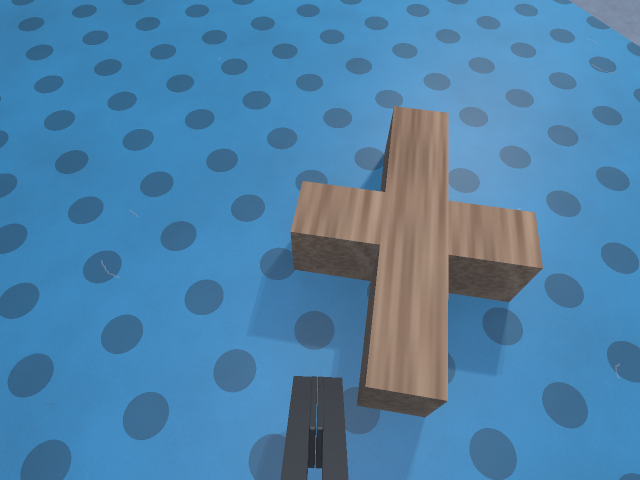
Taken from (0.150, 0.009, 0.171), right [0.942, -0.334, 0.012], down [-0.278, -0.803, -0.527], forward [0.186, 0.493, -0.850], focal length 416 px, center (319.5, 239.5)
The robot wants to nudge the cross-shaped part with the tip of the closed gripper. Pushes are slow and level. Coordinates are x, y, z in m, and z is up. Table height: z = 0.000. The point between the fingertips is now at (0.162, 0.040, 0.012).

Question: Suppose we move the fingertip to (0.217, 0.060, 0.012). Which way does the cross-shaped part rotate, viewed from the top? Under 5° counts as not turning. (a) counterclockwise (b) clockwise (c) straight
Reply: a

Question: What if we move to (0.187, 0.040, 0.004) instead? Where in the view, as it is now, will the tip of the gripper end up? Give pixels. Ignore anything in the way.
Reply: (377, 375)

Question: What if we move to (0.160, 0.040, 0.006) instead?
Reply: (312, 398)
